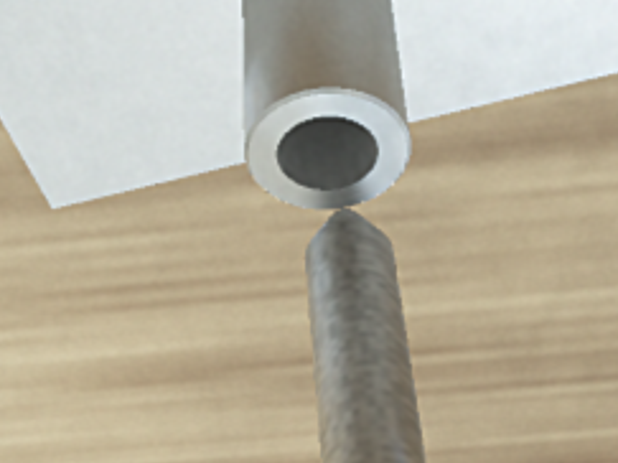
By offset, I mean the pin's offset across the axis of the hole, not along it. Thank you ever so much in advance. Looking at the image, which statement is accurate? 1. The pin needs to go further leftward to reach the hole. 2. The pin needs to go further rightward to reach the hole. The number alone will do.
1
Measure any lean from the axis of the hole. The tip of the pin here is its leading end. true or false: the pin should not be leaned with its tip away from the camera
true
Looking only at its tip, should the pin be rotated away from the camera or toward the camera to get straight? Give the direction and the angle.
Toward the camera, 5°
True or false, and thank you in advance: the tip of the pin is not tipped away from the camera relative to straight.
False
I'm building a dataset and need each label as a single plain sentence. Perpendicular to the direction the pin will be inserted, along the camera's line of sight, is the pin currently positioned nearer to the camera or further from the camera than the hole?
It is positioned further from the camera.
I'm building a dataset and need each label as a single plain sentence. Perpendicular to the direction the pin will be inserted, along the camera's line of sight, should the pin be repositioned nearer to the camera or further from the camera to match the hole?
It should be repositioned nearer to the camera.
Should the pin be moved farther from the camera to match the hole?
No
